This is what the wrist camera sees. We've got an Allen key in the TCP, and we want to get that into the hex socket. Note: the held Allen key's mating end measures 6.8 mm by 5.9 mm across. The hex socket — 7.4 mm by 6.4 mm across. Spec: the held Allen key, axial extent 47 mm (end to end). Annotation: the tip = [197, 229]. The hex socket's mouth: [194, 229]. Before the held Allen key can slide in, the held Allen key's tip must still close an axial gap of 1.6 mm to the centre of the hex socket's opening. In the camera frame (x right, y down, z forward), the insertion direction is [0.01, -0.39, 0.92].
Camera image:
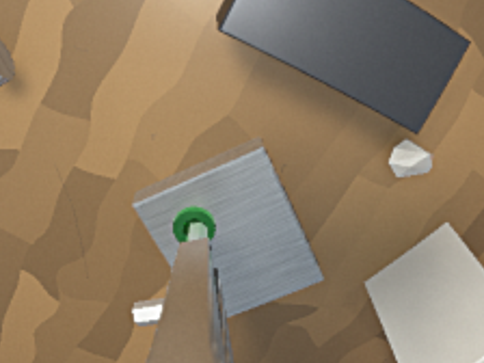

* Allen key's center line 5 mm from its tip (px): [197, 237]
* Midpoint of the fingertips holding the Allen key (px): [200, 260]
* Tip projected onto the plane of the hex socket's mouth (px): [197, 227]
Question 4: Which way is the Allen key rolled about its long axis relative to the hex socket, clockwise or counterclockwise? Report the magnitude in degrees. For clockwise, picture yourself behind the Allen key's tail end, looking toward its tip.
Unclear from this view: probably between 23 deg clockwise and 7 deg counterclockwise. A closer look or another angle would help.
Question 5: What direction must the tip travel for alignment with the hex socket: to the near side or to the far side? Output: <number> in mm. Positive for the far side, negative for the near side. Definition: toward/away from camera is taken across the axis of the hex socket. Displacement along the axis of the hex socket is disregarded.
0.7
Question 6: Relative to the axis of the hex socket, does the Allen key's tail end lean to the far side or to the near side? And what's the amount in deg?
Can't tell exactly from this view: somewhere between 17 deg to the near side and 18 deg to the far side. I'd look again from closer, or from another side.
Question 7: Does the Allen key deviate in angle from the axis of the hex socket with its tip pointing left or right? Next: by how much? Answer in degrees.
Hard to tell from this view: somewhere between 8 deg left and 22 deg right. A closer look or another angle would help.
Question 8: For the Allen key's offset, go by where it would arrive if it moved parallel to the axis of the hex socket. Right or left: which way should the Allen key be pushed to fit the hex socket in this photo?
It should be pushed to the left.
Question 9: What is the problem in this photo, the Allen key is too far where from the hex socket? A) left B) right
B
